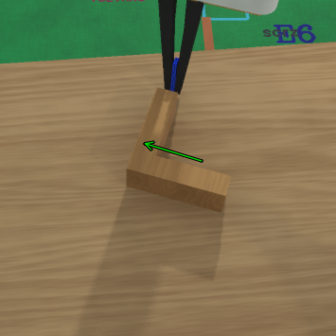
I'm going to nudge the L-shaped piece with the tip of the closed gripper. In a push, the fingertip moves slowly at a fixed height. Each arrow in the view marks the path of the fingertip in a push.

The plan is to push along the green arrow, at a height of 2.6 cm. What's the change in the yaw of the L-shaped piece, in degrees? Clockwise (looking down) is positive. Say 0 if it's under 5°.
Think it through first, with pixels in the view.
The push goes from (201, 160) to (145, 143).
In the view, it goes mostly left.
The center of mass is at (167, 157). Projected to the push's height, it's at (167, 150).
The push's line passes through the center of mass.
Pushing left, through the center of mass, slides it with almost no turn.
Answer: 0
